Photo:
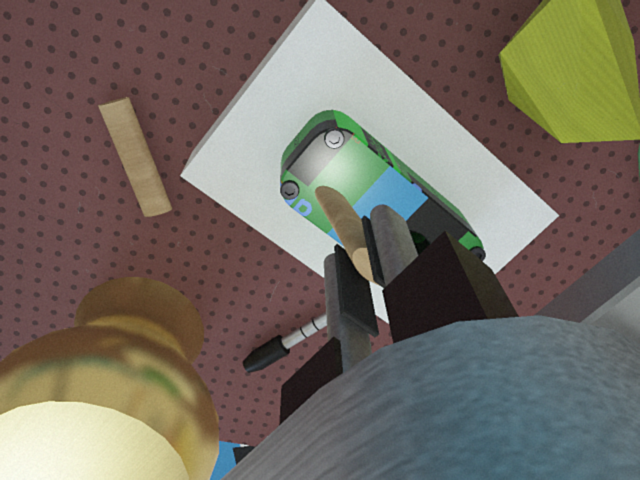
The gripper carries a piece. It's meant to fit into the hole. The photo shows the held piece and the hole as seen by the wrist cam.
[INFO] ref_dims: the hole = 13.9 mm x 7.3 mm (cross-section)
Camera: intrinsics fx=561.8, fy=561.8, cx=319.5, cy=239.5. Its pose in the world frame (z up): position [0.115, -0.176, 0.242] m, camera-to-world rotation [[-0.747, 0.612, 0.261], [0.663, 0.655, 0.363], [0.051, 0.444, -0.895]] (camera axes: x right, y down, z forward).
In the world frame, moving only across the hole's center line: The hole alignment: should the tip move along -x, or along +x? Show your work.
Move right ≈ 21.9 mm, along [-0.93, 0.37, 0.00]
Move farther from the camera ≈ 38.8 mm, along [0.37, 0.93, 0.00]
x: 21.9 × -0.93 + 38.8 × 0.37 = -6.0 mm
Final answer: -x
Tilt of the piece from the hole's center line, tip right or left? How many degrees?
Left, 8 degrees
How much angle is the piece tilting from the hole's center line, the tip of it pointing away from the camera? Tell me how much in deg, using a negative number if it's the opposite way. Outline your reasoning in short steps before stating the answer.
If it were straight, the piece would be seen about 23° from end-on
It's seen about 20° from end-on
Its tail end leans 23 - 20 = 3° closer to the camera, so its tip points farther from the camera
Final answer: 3
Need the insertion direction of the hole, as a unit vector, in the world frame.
[0.00, 0.00, -1.00]
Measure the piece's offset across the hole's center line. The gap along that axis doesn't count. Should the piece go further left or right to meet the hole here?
right
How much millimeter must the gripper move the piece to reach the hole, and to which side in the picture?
21.9 mm to the right
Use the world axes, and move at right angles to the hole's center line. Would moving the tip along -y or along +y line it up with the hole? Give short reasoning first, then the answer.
Move right ≈ 21.9 mm, along [-0.93, 0.37, 0.00]
Move farther from the camera ≈ 38.8 mm, along [0.37, 0.93, 0.00]
y: 21.9 × 0.37 + 38.8 × 0.93 = 44.2 mm
Final answer: +y
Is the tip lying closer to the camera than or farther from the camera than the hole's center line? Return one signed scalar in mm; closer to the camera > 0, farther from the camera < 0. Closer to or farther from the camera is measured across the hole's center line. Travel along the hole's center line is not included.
38.8
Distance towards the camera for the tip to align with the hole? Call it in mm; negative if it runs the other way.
-38.8
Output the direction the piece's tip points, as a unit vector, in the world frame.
[0.15, 0.00, -0.99]
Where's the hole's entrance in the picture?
(417,243)
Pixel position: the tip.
(332,201)
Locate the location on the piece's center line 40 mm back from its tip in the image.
(364,248)
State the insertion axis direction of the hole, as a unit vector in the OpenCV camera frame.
[-0.05, -0.44, 0.89]
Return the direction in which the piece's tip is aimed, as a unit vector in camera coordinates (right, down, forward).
[-0.17, -0.35, 0.92]
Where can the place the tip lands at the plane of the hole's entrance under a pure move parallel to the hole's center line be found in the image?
(327,171)
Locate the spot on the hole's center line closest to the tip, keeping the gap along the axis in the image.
(433,280)
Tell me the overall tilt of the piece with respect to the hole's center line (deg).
9 degrees
